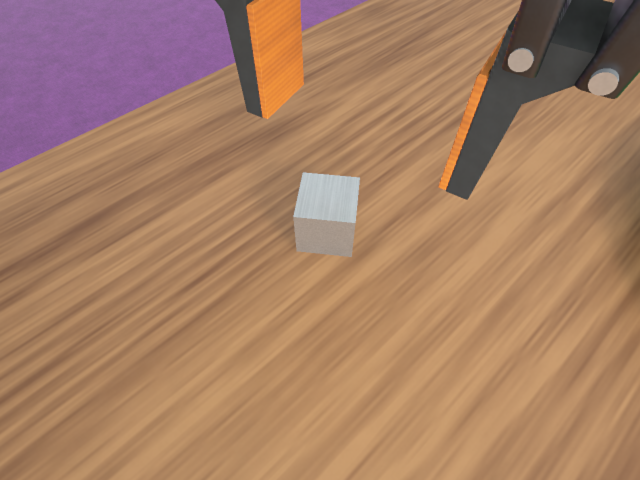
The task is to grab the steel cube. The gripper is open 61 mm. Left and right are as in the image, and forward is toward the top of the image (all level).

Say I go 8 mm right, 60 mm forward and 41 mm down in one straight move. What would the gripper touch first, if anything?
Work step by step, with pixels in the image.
Path of the gripper's tip: (363, 130) to (365, 117)
Height above the table: 72 mm to 31 mm
Nothing is in the way.
Answer: Nothing
